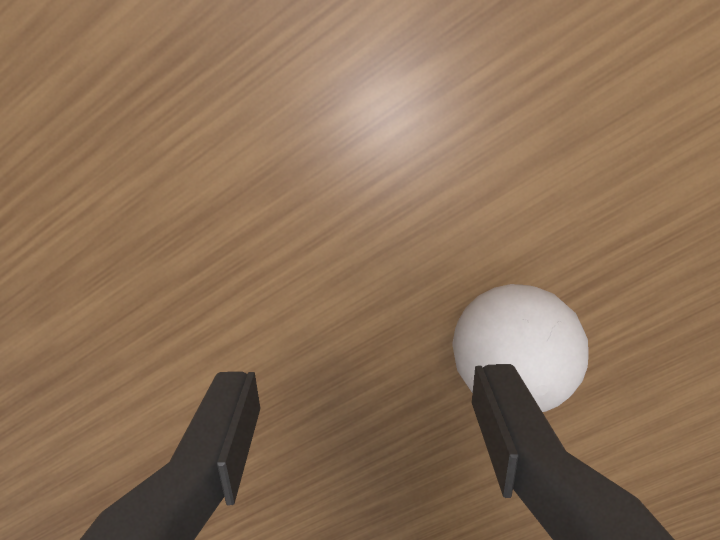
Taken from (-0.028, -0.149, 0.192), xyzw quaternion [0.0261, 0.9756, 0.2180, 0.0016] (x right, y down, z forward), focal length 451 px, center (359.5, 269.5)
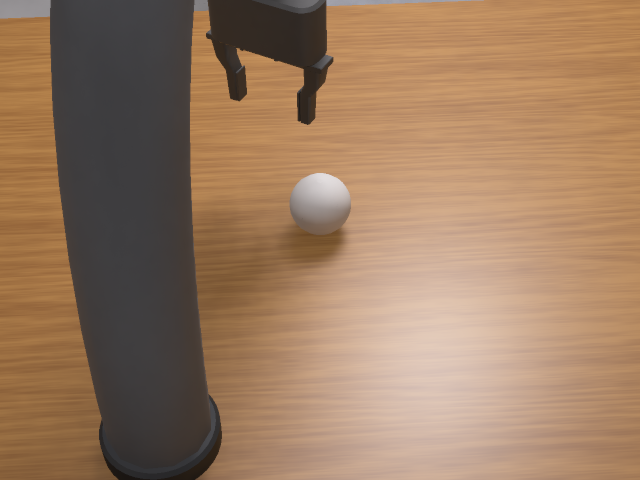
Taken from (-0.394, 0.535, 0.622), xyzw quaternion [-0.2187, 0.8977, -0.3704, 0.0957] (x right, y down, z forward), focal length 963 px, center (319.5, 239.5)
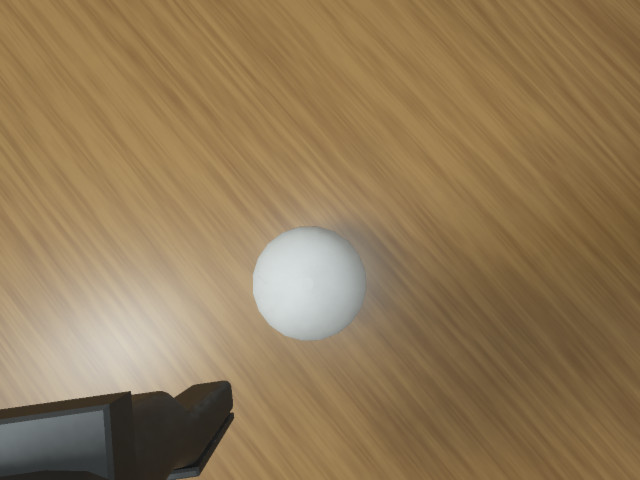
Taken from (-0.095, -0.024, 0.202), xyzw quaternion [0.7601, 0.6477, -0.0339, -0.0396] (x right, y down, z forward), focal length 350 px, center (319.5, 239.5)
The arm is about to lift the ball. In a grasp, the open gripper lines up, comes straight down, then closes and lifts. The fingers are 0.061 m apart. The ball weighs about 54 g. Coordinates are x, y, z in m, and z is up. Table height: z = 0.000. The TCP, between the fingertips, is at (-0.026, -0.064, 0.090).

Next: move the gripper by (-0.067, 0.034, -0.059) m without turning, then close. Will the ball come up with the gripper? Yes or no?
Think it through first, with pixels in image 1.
Open fingertips: (449, 354) and (590, 350)
Their height above the table: 0.031 m
Way in: clear.
The fingers overlap it by 0.025 m from their tips.
Width at the pads: 0.054 m
Once gripped, the pads press on it about 10° from head-on.
Weight: about 54 g
Center of mass: (517, 347), 0.001 m horizontally from the middle of where it's gripped
The pads can hold that.
Answer: Yes
